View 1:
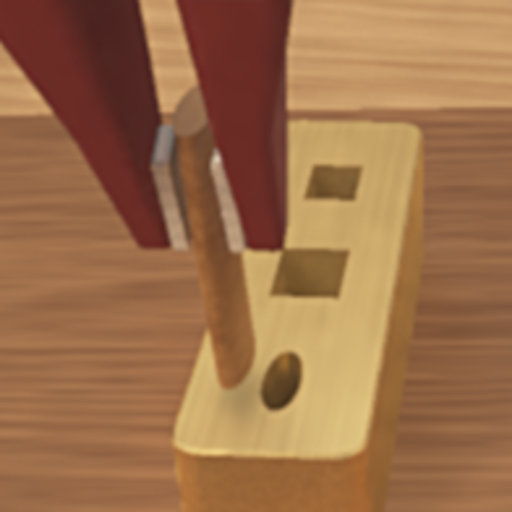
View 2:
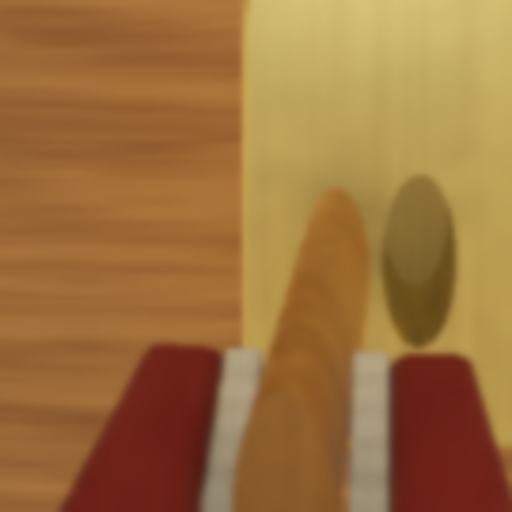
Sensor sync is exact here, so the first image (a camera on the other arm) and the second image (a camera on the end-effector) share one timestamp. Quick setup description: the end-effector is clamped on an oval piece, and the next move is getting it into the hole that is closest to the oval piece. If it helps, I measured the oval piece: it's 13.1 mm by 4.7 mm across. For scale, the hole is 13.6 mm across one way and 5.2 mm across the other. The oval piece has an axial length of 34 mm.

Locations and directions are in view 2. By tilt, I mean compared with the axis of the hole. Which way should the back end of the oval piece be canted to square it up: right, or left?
It should be canted right.

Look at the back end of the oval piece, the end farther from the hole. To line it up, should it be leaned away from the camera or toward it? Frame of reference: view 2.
Toward it

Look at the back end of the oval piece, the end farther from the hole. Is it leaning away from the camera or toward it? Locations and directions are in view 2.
Away

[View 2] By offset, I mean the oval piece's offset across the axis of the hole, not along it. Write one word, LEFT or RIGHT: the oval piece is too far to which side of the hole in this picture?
LEFT

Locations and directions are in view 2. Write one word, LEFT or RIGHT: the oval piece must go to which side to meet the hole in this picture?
RIGHT

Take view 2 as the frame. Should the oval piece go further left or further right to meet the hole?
right
